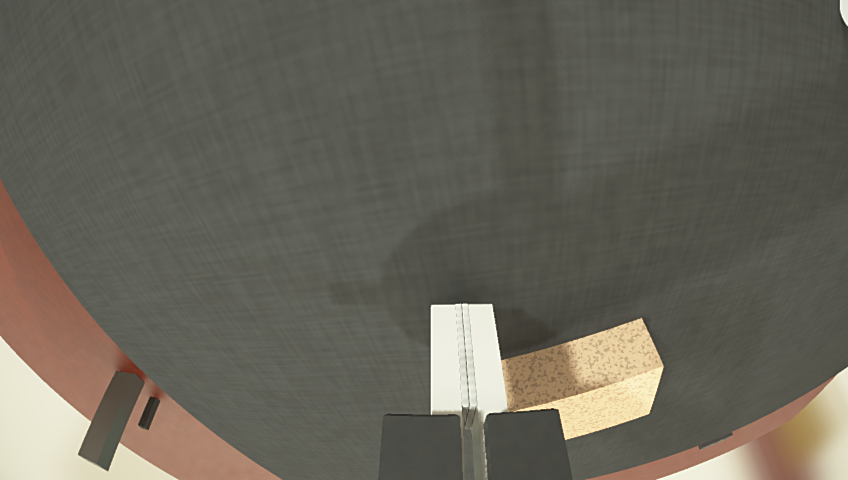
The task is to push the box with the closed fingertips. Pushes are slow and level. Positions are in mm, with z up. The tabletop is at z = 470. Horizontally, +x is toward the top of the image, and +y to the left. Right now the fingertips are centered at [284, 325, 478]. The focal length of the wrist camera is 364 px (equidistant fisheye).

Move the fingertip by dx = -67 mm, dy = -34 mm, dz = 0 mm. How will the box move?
It slides, and turns counterclockwise by about 45° (seen from above).

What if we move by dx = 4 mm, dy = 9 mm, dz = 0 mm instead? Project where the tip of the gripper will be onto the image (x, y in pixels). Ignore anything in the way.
[434, 311]
